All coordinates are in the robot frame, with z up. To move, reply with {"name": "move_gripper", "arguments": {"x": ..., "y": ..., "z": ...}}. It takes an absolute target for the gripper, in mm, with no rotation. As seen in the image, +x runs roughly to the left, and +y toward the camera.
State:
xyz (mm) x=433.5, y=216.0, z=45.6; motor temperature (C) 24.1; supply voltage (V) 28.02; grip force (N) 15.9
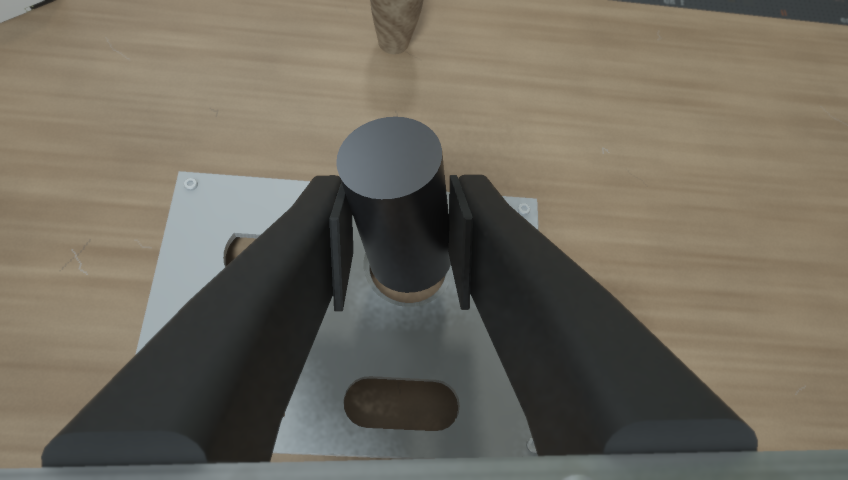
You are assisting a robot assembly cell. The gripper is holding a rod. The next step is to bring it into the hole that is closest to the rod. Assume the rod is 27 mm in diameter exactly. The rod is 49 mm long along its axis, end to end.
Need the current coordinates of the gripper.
x=433.5, y=216.0, z=45.6
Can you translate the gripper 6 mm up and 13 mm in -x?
{"name": "move_gripper", "arguments": {"x": 420.5, "y": 216.0, "z": 51.6}}
